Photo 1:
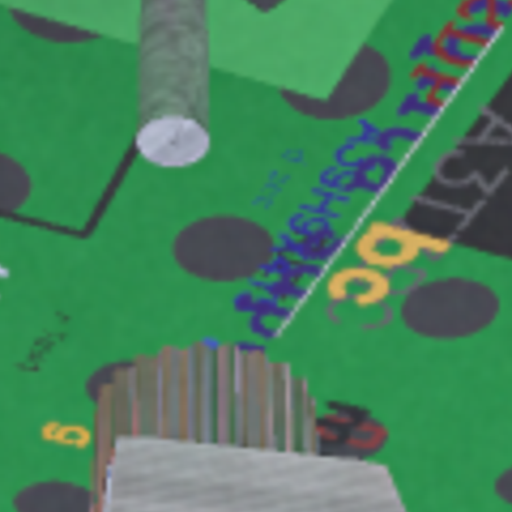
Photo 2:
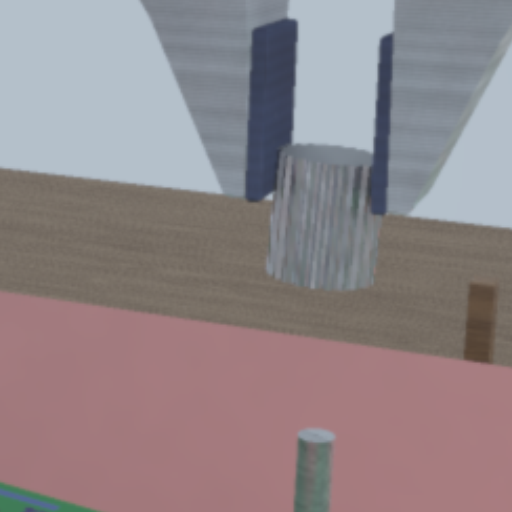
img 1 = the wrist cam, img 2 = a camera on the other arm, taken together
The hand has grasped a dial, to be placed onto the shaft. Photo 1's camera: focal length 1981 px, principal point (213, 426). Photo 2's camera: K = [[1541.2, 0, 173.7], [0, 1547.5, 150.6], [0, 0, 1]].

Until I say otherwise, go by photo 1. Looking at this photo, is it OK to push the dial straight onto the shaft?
Not yet. Swing the dial's back end 2.7° farther from the camera, pivoting on its leading end. Shift the dial 0.2 cm left and 0.1 cm closer to the camera. Then guide it straight on.
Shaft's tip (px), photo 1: (173, 142)
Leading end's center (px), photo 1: (205, 412)
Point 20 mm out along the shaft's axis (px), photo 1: (171, 341)
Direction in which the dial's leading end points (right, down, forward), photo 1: [0.00, -0.79, 0.61]
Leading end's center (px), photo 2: (319, 275)
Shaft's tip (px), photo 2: (316, 435)
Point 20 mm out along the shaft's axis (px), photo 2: (323, 309)
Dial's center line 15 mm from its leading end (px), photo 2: (330, 176)
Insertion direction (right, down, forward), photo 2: [-0.04, 0.98, 0.19]
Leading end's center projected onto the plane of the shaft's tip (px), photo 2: (310, 440)
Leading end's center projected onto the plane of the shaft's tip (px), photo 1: (204, 148)
